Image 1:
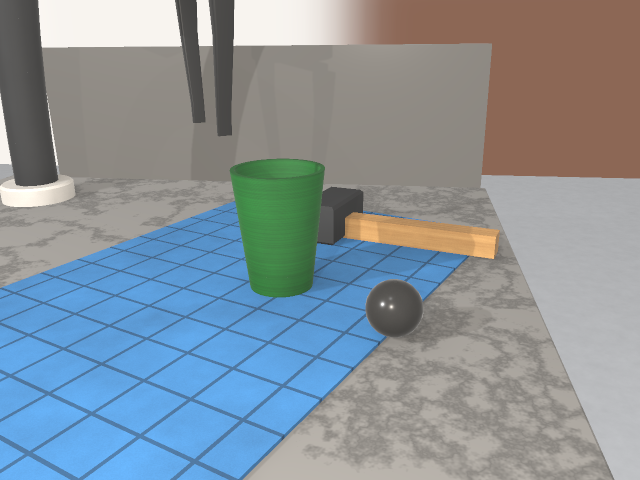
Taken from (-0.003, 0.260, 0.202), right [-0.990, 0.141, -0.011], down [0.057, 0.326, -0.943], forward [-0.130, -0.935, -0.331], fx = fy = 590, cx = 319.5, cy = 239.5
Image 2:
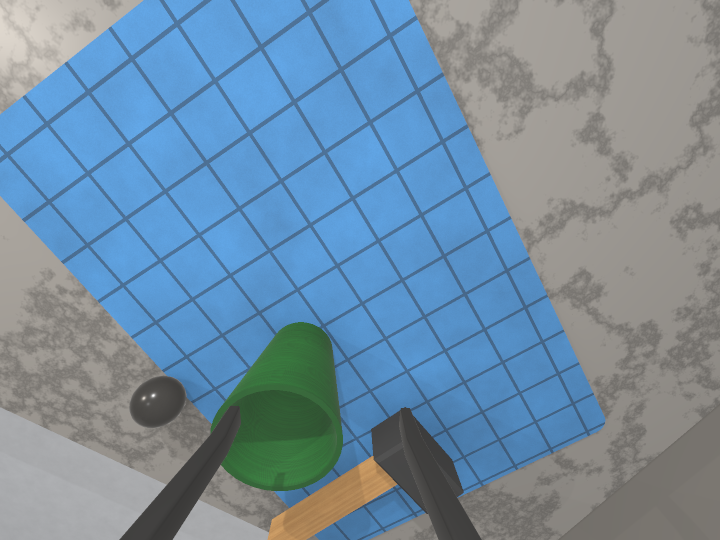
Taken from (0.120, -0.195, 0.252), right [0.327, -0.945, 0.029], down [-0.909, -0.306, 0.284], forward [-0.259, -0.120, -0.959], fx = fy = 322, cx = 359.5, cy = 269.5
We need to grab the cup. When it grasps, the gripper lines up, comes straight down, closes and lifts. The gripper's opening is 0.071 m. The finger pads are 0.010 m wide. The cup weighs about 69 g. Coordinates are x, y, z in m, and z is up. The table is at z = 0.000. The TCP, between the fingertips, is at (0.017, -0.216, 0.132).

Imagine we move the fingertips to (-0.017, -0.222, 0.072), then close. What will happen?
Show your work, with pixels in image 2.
Open fingertips: (267, 393) and (376, 394)
Their height above the table: 0.072 m
Way in: clear.
The fingers overlap it by 0.029 m from their tips.
Width at the pads: 0.007 m
Once gripped, the pads press on it about 10° from head-on.
Weight: about 69 g
Center of mass: (292, 384), 0.034 m horizontally from the middle of where it's gripped
The pads can hold that.
Answer: It's held firmly, and lifts cleanly.

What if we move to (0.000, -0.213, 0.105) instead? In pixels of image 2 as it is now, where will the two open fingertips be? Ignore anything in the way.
(244, 403) and (377, 405)
